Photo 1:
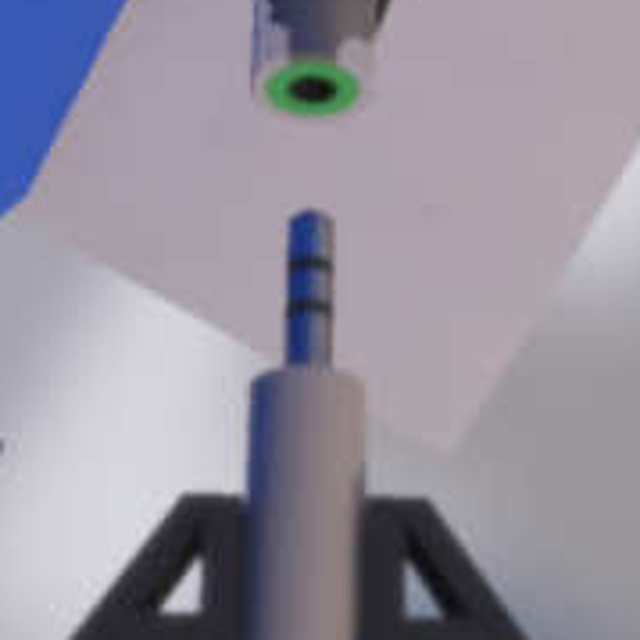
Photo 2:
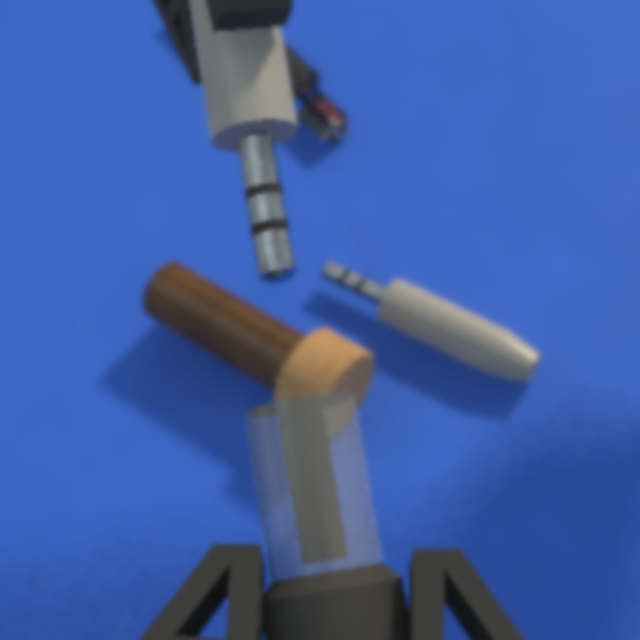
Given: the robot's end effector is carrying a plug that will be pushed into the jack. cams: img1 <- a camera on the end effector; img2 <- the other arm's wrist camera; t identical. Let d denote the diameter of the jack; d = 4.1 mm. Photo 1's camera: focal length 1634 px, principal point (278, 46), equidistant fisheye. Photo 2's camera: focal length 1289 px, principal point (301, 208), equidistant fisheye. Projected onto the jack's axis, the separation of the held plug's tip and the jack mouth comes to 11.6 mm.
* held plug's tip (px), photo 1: (311, 218)
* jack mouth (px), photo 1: (312, 89)
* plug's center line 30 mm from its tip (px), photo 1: (302, 607)
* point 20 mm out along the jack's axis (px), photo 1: (307, 318)
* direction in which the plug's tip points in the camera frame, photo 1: [0.03, -0.81, 0.59]
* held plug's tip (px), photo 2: (278, 279)
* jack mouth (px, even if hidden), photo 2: (299, 405)
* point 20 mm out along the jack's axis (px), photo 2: (263, 192)
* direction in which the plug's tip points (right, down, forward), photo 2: [0.16, 0.94, -0.29]
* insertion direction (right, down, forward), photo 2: [0.16, 0.94, -0.29]
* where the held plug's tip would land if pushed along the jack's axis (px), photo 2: (299, 405)
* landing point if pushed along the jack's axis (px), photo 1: (313, 89)

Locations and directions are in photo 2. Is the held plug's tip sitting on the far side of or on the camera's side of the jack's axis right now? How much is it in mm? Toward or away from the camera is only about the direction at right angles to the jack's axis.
camera's side, 0.1 mm

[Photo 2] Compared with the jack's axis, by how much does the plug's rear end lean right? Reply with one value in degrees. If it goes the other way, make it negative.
0

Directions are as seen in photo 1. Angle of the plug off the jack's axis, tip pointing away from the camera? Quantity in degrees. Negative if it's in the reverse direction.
0
